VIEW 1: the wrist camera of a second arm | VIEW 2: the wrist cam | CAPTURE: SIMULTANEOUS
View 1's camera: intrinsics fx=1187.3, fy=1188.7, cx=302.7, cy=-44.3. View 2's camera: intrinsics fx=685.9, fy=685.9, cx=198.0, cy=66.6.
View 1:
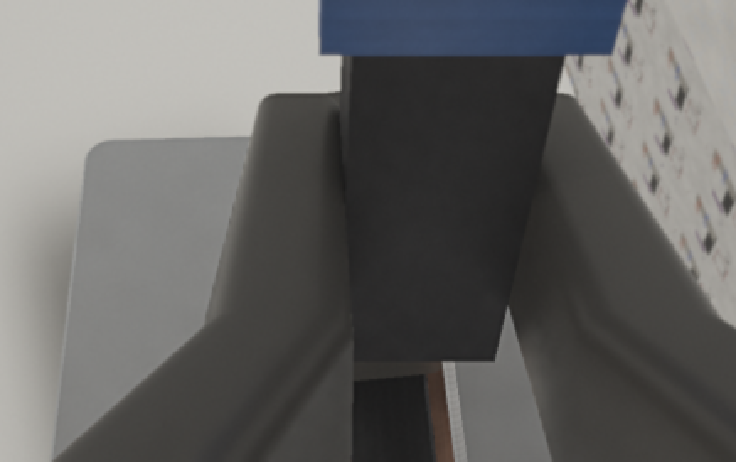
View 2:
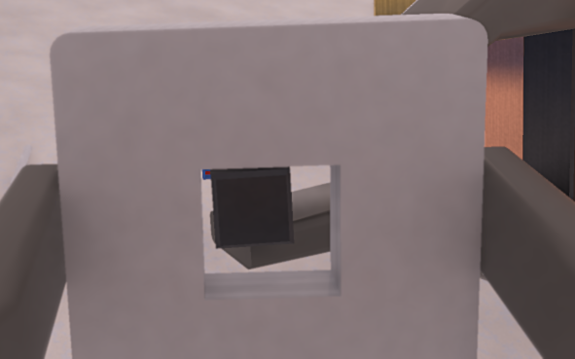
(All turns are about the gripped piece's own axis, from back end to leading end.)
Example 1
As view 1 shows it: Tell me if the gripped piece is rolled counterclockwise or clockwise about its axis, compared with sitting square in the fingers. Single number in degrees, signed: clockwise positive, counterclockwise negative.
0
